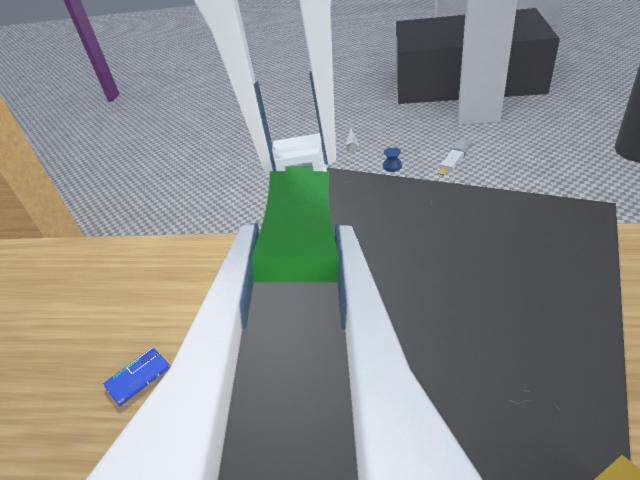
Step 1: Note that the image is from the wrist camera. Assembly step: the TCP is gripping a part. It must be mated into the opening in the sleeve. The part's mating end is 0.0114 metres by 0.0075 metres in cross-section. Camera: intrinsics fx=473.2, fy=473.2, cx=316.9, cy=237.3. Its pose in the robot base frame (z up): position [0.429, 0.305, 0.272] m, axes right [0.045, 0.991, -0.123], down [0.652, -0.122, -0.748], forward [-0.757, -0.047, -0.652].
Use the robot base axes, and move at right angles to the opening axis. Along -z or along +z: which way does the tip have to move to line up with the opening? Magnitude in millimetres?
0.0 mm
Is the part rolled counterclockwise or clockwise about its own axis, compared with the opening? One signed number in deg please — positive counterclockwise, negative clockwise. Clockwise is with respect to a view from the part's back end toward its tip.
-10
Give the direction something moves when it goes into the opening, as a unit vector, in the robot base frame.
[-0.97, 0.00, -0.23]
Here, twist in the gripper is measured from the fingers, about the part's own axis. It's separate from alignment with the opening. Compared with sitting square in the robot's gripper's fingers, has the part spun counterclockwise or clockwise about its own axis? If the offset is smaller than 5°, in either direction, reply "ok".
ok
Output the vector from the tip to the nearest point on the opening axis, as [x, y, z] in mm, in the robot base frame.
[0.0, 0.0, 0.0]
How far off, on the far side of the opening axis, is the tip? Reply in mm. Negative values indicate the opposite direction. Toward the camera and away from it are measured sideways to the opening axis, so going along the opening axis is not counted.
0.0
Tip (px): [299, 173]
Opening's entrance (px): [299, 173]
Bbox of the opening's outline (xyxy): [284, 162, 314, 183]
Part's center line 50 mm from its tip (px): [297, 225]
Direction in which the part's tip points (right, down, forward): [-0.02, -0.47, 0.89]
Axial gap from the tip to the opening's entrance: 1.1 mm
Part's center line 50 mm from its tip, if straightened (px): [297, 224]
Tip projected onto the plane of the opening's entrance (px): [299, 173]
